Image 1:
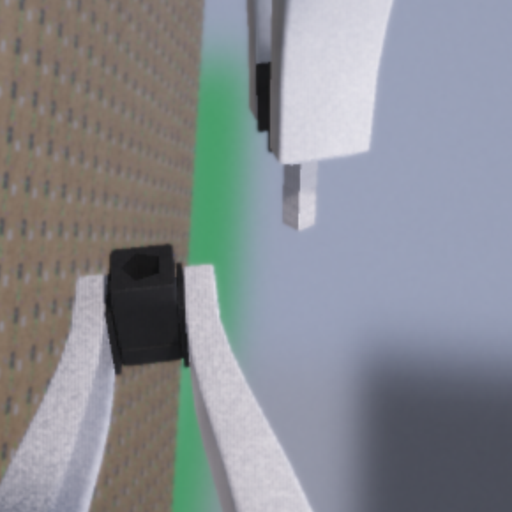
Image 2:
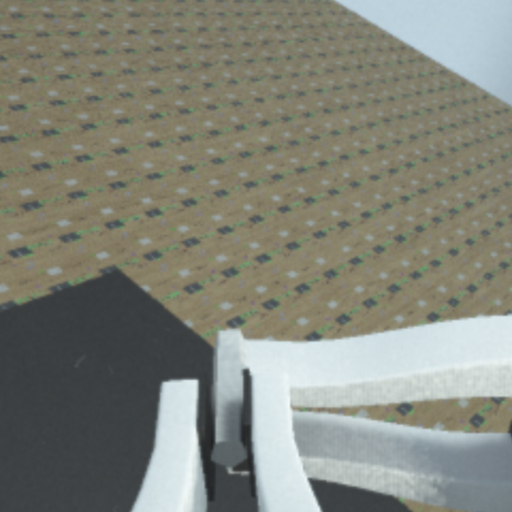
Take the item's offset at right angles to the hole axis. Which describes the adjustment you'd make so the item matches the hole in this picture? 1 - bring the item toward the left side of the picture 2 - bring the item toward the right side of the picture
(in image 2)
2
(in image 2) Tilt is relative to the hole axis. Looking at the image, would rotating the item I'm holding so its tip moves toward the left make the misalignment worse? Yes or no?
No
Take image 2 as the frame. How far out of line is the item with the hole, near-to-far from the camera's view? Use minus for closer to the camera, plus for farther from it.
-34.1 mm
